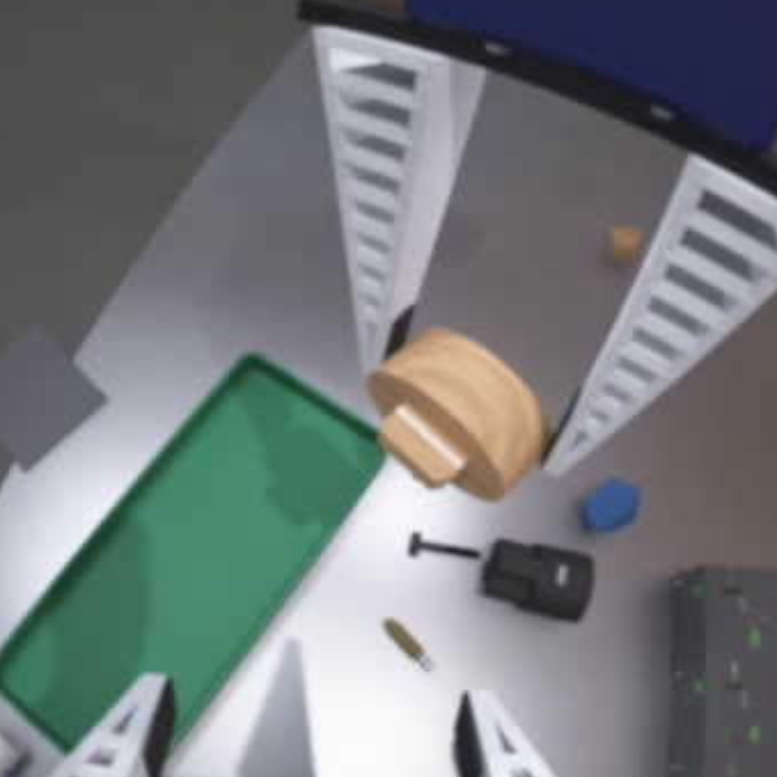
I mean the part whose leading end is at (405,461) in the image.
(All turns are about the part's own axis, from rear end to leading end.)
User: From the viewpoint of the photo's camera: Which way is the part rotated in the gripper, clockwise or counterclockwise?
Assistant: clockwise
